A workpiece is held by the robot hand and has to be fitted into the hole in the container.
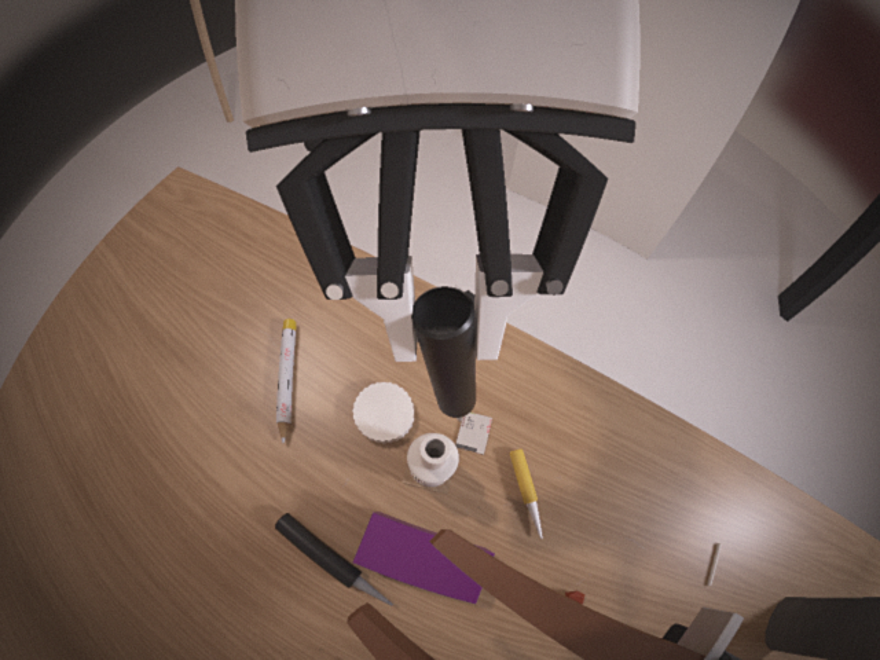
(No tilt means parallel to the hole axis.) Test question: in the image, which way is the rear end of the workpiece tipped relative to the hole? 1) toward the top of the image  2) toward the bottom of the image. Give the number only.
1
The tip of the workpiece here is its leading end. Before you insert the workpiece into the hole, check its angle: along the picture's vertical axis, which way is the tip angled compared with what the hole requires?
Down
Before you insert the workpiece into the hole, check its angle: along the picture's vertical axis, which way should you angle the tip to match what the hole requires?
Up
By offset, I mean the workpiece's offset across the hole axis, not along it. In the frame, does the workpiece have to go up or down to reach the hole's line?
It has to go down in the frame.
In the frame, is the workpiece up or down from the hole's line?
It's up from the line in the frame.
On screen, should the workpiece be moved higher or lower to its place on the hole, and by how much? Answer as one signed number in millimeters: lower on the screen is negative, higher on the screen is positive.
-15.8 mm
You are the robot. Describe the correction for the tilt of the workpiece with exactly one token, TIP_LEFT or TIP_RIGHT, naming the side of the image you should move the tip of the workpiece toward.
TIP_LEFT
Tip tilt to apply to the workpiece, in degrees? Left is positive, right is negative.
+8°
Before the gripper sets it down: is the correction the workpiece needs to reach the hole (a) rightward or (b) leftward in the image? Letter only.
b
